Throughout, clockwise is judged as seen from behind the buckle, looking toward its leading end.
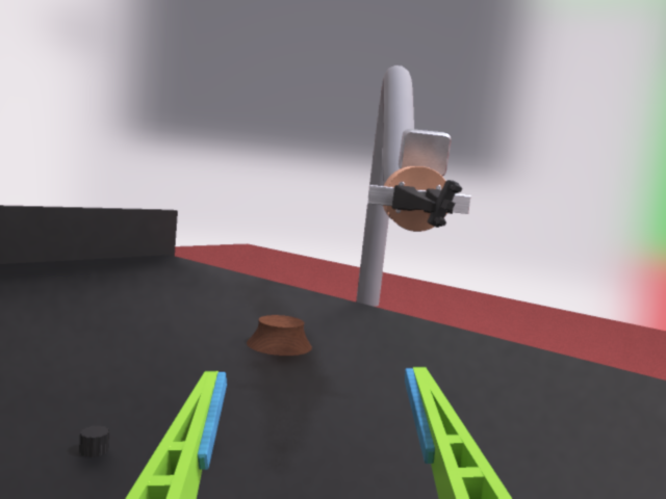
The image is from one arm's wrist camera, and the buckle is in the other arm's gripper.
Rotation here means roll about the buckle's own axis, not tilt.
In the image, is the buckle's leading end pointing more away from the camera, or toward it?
Toward
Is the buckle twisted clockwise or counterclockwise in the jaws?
Counterclockwise
